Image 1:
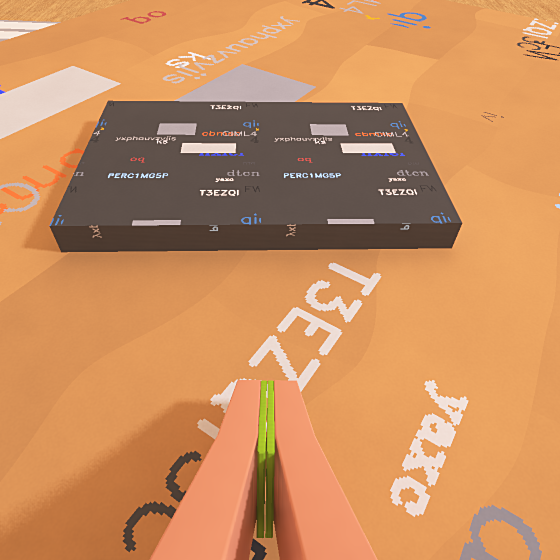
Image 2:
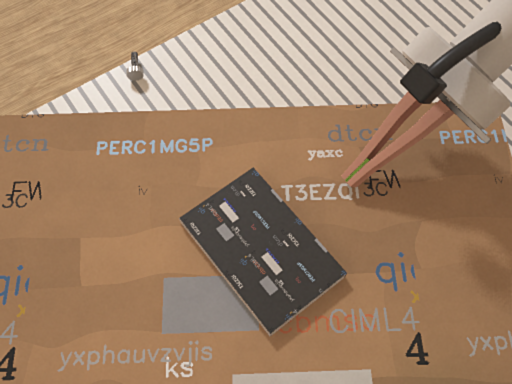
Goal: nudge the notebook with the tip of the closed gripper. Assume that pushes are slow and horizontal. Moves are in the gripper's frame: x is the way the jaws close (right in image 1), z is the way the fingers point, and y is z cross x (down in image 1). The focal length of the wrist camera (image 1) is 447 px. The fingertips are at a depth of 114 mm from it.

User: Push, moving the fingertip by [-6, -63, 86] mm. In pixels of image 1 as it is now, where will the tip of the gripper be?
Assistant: [257, 173]

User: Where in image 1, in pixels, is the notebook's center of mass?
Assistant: [259, 165]

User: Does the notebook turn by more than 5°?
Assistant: No.
